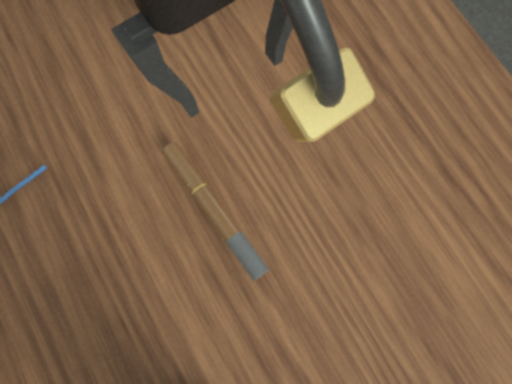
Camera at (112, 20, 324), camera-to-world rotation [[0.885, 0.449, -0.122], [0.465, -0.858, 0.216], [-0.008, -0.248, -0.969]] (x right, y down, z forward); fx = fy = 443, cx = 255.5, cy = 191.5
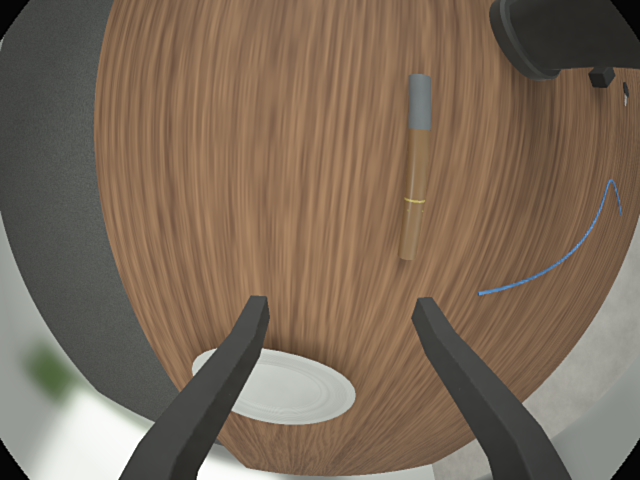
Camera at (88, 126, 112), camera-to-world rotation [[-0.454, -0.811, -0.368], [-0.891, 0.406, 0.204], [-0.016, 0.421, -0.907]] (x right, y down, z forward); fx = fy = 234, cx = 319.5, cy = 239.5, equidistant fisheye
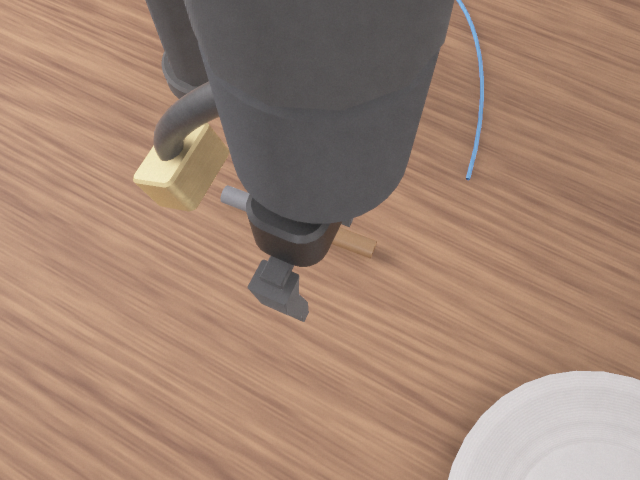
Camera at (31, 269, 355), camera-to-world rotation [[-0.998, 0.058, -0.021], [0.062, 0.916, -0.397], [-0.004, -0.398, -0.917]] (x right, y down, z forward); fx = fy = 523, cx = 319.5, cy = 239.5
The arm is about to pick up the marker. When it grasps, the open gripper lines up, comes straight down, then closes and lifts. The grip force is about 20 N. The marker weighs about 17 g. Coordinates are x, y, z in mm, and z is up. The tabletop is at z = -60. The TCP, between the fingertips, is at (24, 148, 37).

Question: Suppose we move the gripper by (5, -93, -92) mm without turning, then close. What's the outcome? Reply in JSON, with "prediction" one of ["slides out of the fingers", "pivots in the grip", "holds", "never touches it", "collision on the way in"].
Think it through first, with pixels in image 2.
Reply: Open fingertips: (401, 169) and (472, 178)
Their height above the table: 5 mm
Way in: clear.
The fingers overlap it by 11 mm from their tips.
Width at the pads: 15 mm
Once gripped, the pads press on it head-on.
Weight: about 17 g
Center of mass: (417, 169), 1 mm horizontally from the middle of where it's gripped
The pads can hold that.
Answer: {"prediction": "holds"}

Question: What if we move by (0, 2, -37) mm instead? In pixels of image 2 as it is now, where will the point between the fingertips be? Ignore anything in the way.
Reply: (336, 266)

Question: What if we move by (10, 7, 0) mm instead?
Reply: (316, 299)
